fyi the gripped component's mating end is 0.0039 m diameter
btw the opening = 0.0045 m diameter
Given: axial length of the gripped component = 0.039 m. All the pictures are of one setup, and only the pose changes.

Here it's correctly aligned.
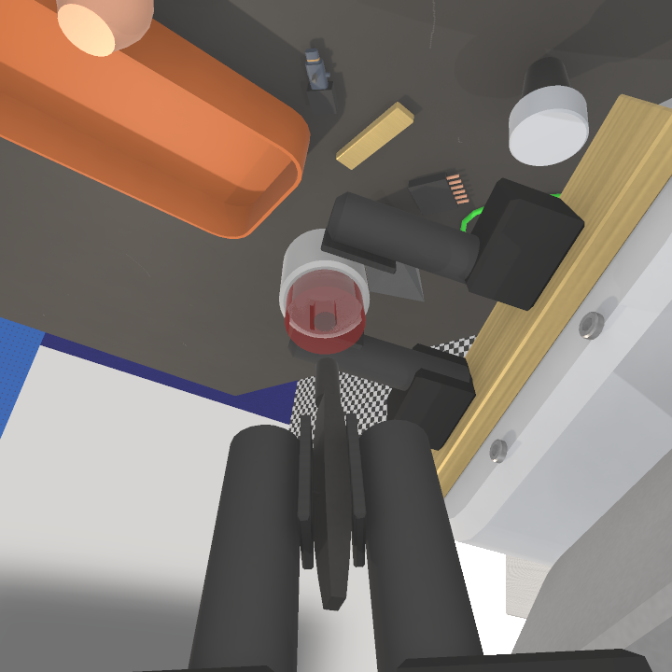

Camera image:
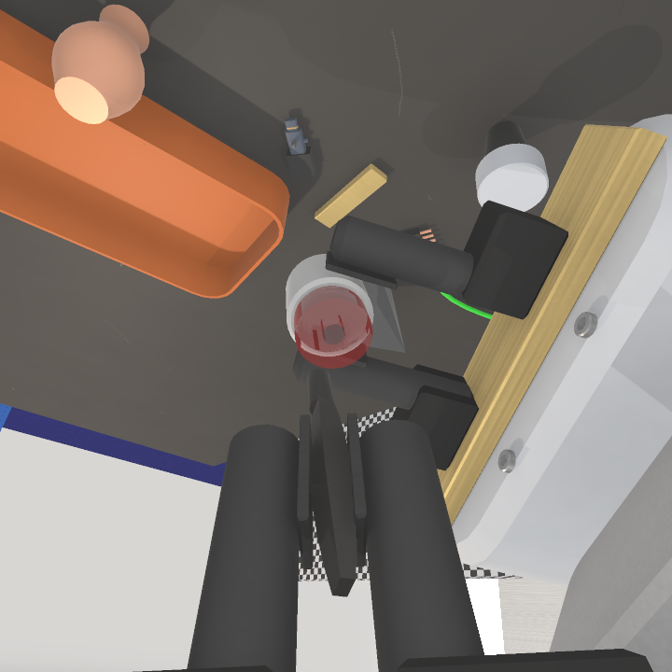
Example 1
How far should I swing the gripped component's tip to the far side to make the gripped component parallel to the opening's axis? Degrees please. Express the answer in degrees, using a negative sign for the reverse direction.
0
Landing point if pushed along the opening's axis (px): (313, 338)
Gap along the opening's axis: 14.5 mm
